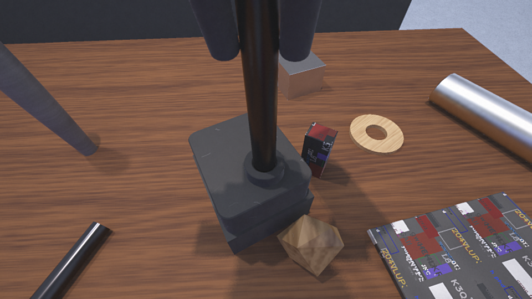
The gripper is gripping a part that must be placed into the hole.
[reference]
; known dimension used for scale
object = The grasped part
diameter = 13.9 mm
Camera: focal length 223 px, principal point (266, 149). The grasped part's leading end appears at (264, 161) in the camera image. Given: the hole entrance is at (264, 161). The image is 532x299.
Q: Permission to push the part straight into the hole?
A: Yes. It's lined up and straight, so guide it straight in.
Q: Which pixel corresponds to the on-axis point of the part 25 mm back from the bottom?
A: (263, 134)
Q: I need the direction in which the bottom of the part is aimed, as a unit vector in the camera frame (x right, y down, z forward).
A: [0.02, 0.60, 0.80]
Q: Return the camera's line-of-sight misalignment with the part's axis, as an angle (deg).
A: 34
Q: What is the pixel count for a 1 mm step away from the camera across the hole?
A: 1.3
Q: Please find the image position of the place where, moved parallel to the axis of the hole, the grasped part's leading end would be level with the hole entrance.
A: (264, 161)
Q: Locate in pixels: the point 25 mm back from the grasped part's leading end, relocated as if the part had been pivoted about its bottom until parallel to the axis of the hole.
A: (263, 134)
